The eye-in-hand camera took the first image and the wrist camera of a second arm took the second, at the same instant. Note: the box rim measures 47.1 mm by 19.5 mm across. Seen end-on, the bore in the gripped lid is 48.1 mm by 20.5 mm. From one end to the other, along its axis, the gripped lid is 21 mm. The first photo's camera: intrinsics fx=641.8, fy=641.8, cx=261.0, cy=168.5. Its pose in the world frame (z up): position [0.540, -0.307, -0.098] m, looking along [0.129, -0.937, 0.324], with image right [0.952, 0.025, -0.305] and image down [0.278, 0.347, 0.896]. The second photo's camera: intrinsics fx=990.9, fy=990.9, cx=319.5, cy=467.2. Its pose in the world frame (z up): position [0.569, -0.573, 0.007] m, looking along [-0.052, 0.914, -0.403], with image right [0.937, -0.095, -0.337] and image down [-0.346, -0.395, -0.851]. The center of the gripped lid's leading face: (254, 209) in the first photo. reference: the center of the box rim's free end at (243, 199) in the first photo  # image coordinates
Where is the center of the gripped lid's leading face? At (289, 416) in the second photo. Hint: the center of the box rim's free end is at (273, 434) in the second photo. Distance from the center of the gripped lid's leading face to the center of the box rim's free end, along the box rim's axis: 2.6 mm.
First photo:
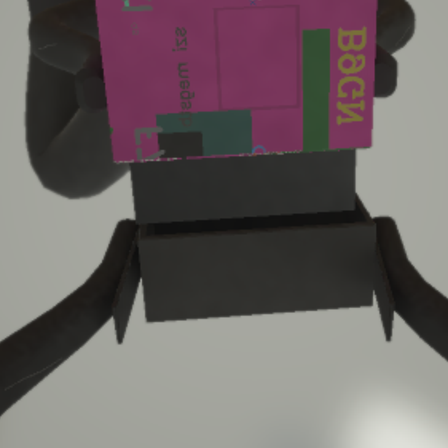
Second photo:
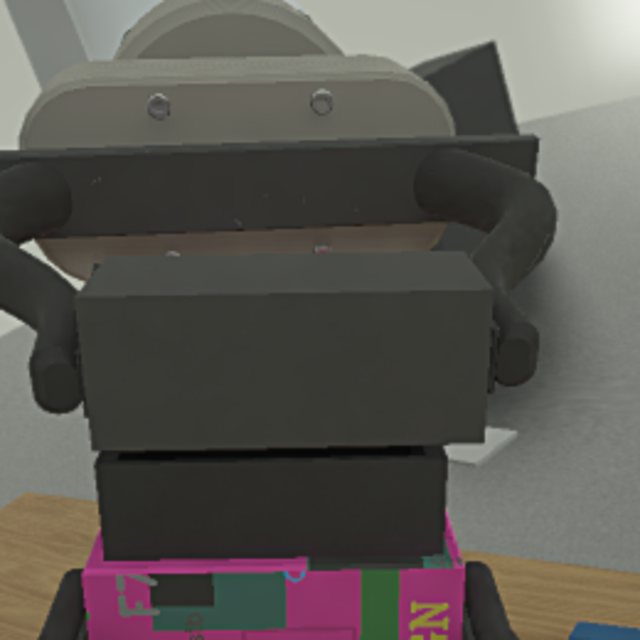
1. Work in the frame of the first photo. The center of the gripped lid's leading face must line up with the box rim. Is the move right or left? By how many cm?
left, 0.23 cm
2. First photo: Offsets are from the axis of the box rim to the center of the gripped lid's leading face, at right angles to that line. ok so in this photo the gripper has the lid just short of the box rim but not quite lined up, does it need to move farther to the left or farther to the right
farther to the left
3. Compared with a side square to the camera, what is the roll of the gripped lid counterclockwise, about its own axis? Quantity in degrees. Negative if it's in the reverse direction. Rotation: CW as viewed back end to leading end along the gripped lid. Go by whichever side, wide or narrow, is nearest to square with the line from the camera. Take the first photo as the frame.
-4
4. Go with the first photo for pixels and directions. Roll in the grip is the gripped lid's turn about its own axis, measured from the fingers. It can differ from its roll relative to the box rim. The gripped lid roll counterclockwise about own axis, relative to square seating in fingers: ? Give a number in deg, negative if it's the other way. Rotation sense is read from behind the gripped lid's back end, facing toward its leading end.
-6
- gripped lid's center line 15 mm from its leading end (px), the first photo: (255, 266)
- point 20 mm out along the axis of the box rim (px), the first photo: (246, 276)
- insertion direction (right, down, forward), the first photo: [-0.03, -0.94, -0.35]
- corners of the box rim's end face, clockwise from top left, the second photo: (117, 413), (429, 408), (448, 458), (93, 464)
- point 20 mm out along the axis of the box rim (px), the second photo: (269, 295)
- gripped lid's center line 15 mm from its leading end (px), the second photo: (286, 312)
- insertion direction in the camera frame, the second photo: [0.01, 0.92, 0.40]
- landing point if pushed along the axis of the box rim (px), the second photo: (289, 433)
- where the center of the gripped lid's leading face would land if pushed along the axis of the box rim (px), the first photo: (253, 199)
